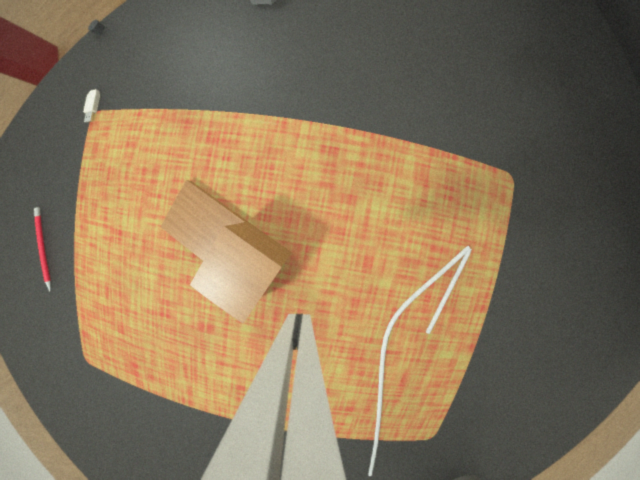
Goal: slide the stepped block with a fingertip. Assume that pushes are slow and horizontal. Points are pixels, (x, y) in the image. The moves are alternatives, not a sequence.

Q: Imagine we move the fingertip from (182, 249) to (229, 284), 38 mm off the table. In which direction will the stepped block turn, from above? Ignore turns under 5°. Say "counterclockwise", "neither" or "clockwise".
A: counterclockwise

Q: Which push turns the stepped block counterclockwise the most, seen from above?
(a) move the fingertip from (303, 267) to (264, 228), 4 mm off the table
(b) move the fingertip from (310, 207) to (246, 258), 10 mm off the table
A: (a)

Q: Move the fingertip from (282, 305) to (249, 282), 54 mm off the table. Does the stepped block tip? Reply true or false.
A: false

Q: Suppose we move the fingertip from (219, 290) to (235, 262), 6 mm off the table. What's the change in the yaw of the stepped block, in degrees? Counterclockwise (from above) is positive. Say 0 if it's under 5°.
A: 0

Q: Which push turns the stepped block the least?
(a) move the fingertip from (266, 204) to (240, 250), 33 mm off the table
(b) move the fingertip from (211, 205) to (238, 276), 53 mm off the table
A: (a)

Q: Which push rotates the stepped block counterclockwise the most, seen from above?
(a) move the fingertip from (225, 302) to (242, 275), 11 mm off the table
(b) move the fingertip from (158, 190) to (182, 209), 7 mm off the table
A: (a)
